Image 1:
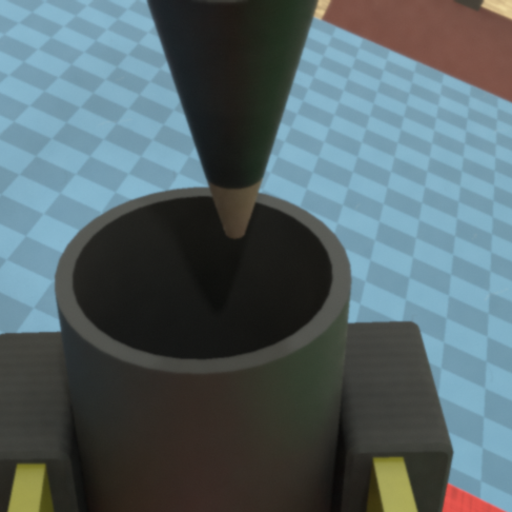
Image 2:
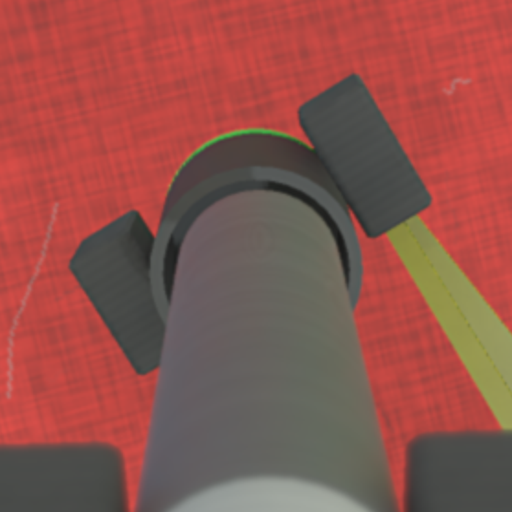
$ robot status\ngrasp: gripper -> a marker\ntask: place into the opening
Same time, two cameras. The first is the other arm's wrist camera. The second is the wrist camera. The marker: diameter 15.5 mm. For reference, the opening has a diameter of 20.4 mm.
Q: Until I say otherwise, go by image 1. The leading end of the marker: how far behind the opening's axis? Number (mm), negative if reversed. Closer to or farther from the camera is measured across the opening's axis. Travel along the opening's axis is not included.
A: 5
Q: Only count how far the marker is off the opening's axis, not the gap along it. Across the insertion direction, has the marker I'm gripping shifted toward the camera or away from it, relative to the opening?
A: It has shifted away from the camera.
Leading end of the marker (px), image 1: [235, 232]
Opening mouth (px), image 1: [200, 270]
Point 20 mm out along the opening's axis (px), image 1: [193, 34]
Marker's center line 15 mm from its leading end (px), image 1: [233, 66]
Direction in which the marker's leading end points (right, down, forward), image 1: [0.09, 0.75, 0.66]
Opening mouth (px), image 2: [256, 272]
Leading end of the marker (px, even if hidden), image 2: [257, 223]
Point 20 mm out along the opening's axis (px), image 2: [257, 314]
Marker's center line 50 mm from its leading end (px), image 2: [260, 338]
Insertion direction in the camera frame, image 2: [0.07, -0.29, 0.96]
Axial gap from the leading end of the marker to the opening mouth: 0 mm
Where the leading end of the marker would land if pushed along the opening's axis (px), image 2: [257, 223]
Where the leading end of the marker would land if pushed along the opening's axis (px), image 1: [235, 234]
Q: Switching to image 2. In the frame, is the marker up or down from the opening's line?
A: It's up from the line in the frame.
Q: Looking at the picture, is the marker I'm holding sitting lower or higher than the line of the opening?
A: higher
